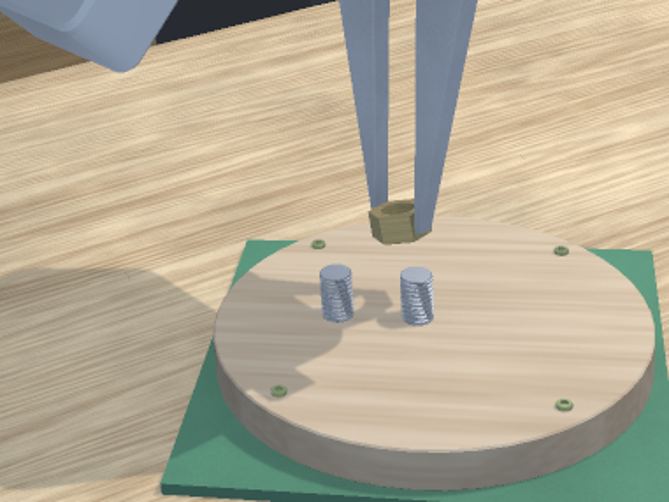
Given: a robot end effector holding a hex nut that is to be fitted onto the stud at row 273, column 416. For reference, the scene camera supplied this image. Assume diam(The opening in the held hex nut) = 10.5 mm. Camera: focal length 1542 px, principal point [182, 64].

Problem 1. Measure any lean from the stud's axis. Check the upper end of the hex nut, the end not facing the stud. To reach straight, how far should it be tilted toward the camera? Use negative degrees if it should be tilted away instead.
9.3°
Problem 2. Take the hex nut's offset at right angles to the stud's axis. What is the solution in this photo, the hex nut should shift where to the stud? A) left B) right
B
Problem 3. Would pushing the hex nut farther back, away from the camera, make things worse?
Yes
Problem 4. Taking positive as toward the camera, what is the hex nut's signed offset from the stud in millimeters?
-10 mm
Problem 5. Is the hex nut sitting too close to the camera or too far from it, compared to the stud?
Too far
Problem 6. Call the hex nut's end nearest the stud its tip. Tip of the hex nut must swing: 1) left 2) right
1
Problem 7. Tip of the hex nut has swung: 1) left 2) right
2
